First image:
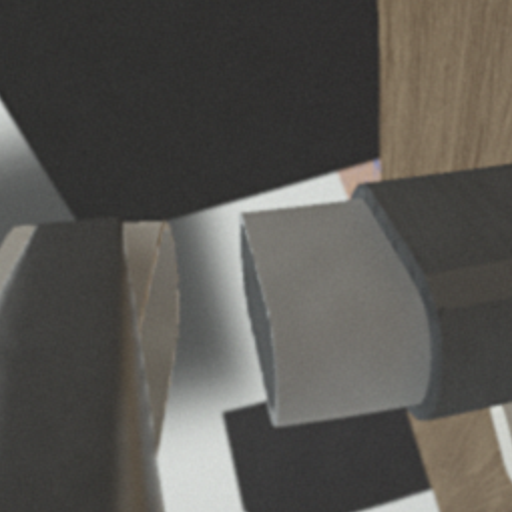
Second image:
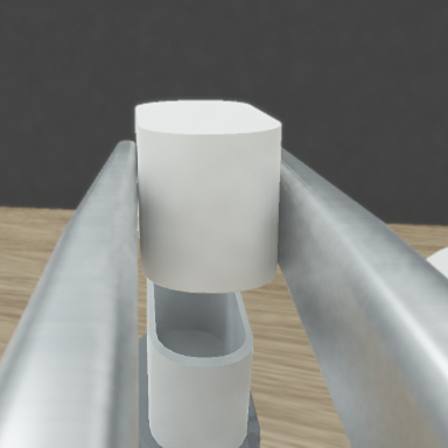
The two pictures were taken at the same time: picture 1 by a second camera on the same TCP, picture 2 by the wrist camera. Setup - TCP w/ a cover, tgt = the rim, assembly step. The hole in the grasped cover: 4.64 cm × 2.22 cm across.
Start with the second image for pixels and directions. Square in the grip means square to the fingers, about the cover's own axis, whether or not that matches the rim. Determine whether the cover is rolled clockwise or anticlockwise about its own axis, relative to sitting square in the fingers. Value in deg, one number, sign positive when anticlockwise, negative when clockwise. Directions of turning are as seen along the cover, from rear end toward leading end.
1
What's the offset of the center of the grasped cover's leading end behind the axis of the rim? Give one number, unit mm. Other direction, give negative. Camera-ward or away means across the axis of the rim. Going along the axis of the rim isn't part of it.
-4.0
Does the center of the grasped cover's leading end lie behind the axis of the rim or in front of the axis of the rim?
in front
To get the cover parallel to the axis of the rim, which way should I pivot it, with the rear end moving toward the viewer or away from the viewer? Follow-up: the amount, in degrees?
8° toward
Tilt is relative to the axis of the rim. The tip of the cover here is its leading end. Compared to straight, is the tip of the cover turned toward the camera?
Yes
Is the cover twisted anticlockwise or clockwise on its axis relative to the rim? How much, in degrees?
1° anticlockwise
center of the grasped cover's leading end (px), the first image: [161, 335]
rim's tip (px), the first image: [256, 310]
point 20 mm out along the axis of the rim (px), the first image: [134, 323]
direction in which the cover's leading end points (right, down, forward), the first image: [0.99, -0.07, -0.15]
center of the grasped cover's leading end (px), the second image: [200, 245]
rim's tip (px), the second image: [195, 301]
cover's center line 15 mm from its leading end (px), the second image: [200, 174]
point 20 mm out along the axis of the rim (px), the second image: [198, 218]
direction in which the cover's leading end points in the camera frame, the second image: [0.02, 0.98, 0.21]
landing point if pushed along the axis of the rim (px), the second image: [197, 311]
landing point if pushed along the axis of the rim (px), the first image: [259, 325]
